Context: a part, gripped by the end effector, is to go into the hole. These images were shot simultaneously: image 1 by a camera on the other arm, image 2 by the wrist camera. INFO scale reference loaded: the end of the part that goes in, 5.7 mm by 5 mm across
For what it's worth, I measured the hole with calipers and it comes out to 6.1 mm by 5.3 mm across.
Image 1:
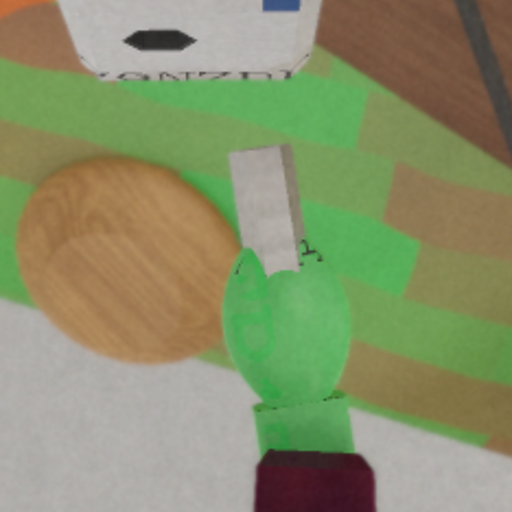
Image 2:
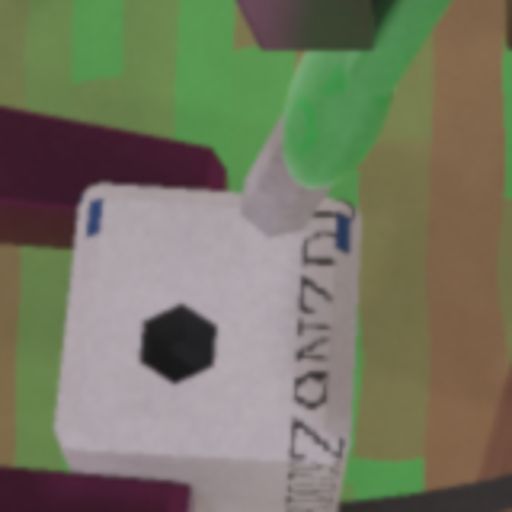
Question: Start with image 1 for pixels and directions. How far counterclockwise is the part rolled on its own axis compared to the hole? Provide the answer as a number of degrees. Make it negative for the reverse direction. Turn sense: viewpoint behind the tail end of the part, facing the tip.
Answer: -5
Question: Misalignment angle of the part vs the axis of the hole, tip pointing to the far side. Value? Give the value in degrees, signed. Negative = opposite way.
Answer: -16
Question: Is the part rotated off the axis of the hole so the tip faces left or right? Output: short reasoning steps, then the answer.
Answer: Tip at (259, 147)
20 mm back along its center line: (294, 370)
If it were straight, that would be at (263, 377)
The difference has a component of 33.6 px right
At about 11.56 px/mm, that's 33.6 / 11.56 = 2.9 mm
Its tail end leans asin(2.9 / 20) = 8° that way, so its tip points left
Final answer: Left
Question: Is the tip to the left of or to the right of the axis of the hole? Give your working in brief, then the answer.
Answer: Tip at (259, 147), hole at (159, 40)
Gap along the axis ≈ 7.9 mm
Pushed straight in, it lands at (258, 63)
Its miss has a component of 98.4 px right
Scale that way ≈ 11.3 px/mm
Offset = 98.4 / 11.3 = 8.7 mm
Final answer: Right
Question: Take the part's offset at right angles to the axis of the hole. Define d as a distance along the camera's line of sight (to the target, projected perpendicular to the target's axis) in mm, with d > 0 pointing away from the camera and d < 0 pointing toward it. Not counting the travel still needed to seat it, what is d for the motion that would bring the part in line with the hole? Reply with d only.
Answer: -6.5
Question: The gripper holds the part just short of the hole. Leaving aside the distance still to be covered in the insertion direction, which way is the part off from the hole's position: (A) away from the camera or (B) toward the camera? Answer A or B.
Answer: A
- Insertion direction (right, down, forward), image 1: [0.00, -0.96, 0.29]
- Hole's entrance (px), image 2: (178, 343)
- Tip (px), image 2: (273, 206)
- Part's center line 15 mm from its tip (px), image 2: (336, 103)
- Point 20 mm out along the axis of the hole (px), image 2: (166, 252)
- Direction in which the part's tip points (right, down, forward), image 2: [-0.35, 0.45, 0.82]
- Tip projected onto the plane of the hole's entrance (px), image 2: (272, 244)
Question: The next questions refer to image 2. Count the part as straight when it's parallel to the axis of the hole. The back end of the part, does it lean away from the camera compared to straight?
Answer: Yes
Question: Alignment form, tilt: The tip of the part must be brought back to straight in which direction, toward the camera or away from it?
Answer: The tip must be brought back 7° away from the camera.
